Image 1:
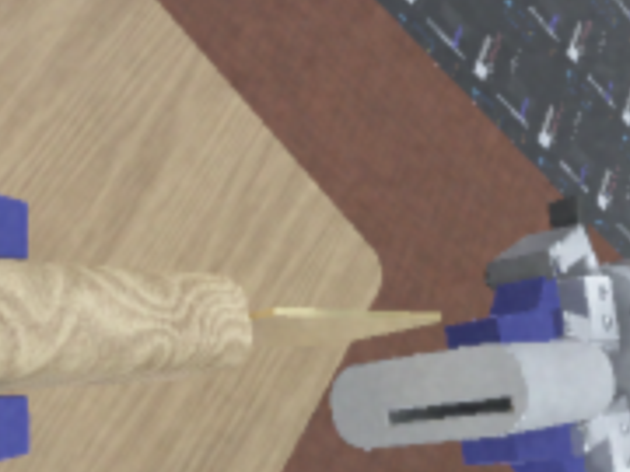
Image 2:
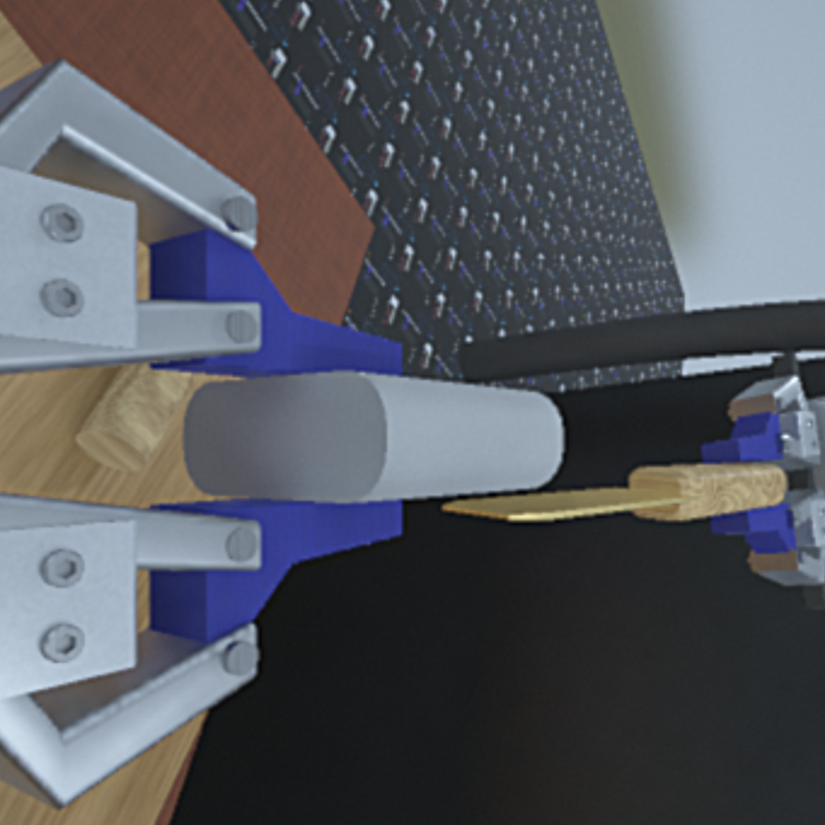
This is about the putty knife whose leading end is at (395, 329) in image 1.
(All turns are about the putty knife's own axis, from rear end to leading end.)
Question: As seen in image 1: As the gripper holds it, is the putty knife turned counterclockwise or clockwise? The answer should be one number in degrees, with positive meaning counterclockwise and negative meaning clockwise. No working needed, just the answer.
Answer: 10.6

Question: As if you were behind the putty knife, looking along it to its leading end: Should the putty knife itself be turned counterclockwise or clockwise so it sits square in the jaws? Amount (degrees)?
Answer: clockwise, 10.6°
